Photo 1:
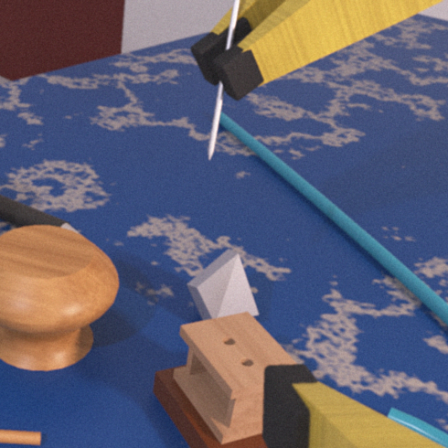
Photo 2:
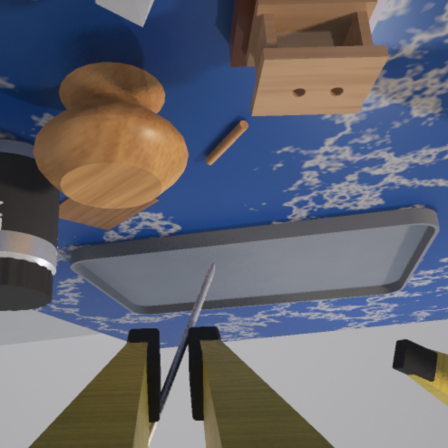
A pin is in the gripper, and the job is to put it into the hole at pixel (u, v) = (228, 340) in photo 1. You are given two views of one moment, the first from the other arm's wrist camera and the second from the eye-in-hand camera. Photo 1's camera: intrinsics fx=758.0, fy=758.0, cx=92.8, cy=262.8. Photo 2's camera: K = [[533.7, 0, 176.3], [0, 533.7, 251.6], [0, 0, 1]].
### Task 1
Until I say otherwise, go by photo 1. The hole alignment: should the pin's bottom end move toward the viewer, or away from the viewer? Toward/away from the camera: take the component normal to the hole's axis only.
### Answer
Toward
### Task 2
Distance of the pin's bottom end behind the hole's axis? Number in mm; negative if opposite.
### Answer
+23.6
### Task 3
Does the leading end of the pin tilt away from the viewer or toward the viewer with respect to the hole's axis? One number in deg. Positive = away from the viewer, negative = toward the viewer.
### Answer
-26
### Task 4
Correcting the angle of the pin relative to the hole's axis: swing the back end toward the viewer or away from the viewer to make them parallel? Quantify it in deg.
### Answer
26° toward
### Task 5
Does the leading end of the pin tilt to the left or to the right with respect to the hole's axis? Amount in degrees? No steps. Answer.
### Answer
1° left
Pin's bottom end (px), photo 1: (209, 160)
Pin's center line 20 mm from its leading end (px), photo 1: (219, 99)
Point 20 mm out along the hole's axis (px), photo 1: (237, 292)
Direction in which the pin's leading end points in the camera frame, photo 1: [-0.16, 0.98, 0.11]
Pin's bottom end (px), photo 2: (214, 262)
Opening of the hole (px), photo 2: (298, 93)
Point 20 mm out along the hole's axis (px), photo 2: (305, 150)
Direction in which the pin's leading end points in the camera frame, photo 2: [0.33, -0.76, 0.55]
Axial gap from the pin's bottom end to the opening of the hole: 54.0 mm
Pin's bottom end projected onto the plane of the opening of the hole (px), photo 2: (204, 95)
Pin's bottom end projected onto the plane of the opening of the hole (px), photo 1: (189, 294)
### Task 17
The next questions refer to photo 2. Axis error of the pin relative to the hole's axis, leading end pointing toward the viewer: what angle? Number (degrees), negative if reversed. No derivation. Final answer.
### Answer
-20
